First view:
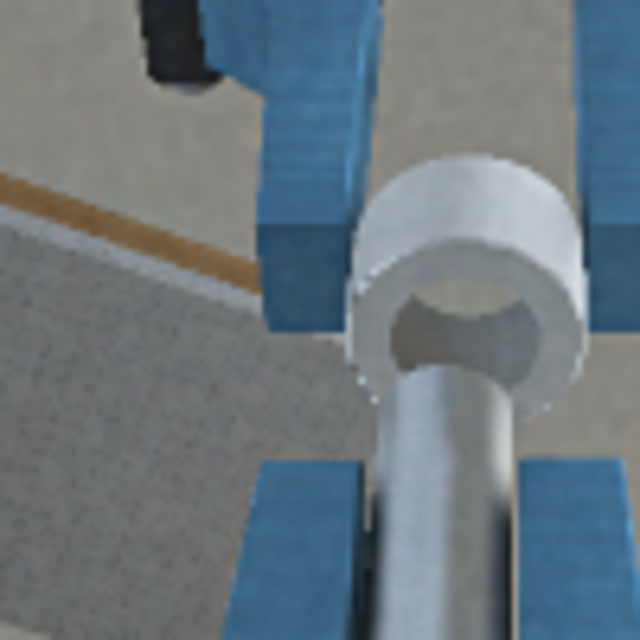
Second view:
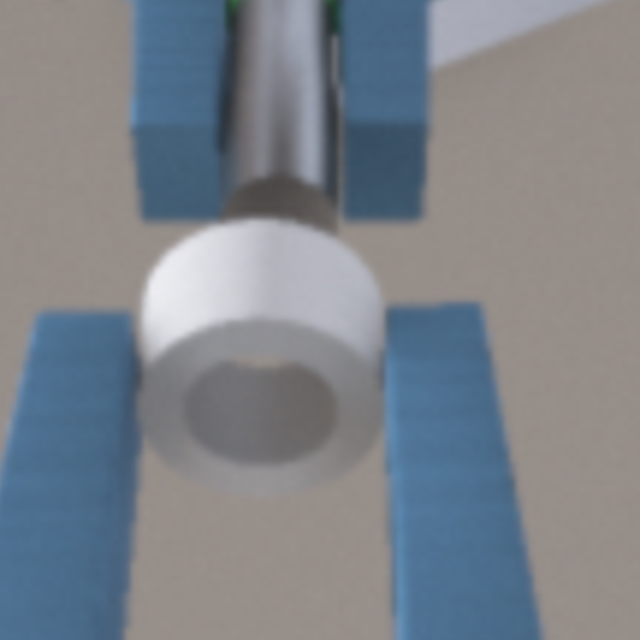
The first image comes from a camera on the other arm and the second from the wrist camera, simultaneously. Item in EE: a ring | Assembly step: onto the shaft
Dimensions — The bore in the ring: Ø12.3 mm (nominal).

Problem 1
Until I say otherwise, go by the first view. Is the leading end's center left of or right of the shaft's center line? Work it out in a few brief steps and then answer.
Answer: Leading end at (465, 342), shaft at (445, 418)
Gap along the axis ≈ 10.4 mm
Pushed straight on, it lands at (462, 426)
Its miss has a component of 17.0 px right
Scale that way ≈ 12.96 px/mm
Offset = 17.0 / 12.96 = 1.3 mm
So: right

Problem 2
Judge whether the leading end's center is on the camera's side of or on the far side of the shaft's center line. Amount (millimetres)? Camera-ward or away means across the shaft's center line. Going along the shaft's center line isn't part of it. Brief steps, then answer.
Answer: The first view: leading end at (465, 342), shaft at (445, 418)
The second view: leading end at (263, 312), shaft at (279, 224)
Let g be the gap along the axis, d the offset away from the first view's camera, and s the offset to the right in the first view
s ≈ 1.3 mm
In the first view it looks 6.2 mm out along the axis: 0.64 g - 0.76 d + 0.01 s = 6.2
In the second view it looks 7.2 mm out along the axis: 0.62 g + 0.78 d + 0.07 s = 7.2
Solving: g = 10.5 mm, d = 0.7 mm
So: far side, 0.7 mm

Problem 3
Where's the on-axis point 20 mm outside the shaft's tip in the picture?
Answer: (452, 263)

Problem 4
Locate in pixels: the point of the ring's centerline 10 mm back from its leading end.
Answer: (467, 268)

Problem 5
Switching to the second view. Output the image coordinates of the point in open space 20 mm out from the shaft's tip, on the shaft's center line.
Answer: (277, 386)

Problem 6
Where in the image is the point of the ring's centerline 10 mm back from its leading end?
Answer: (261, 397)

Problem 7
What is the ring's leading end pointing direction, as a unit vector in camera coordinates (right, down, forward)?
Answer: [0.01, -0.79, 0.62]

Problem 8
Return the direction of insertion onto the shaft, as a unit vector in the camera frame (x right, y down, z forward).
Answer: [0.01, -0.79, 0.62]

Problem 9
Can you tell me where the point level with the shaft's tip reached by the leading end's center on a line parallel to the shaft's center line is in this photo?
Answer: (265, 231)
